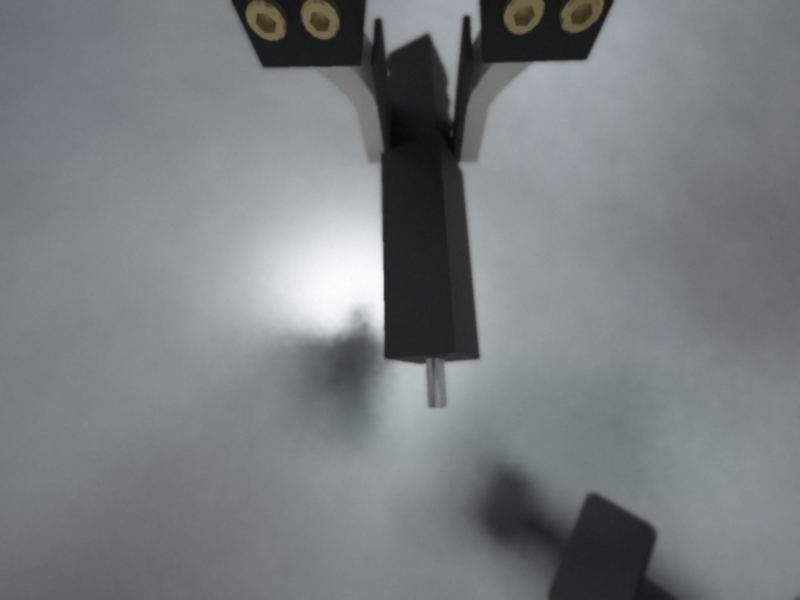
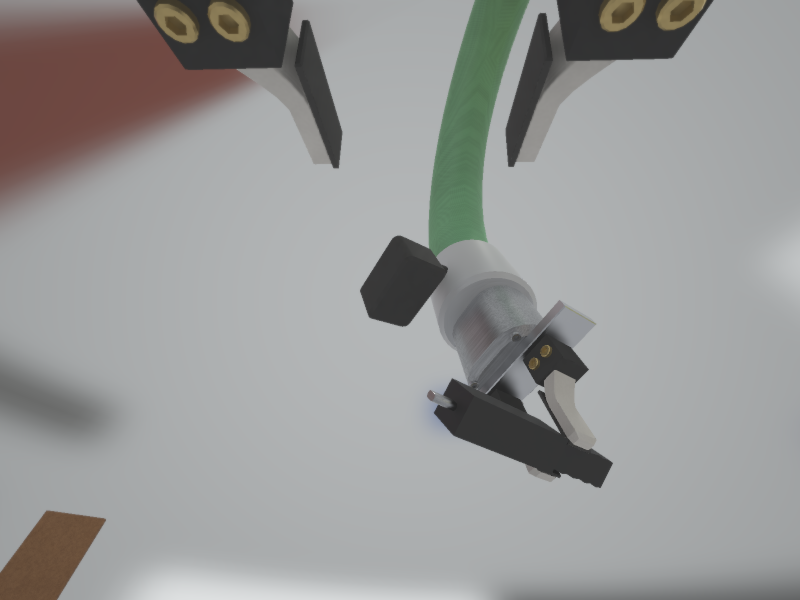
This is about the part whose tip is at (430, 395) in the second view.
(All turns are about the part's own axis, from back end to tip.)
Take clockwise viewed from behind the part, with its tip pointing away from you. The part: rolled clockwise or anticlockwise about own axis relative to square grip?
Clockwise

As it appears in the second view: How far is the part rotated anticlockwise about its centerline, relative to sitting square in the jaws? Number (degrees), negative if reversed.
24.2

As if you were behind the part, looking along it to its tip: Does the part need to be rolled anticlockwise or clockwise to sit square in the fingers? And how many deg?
24.2 deg anticlockwise

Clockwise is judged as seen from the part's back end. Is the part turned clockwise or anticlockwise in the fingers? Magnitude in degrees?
24.2 deg clockwise
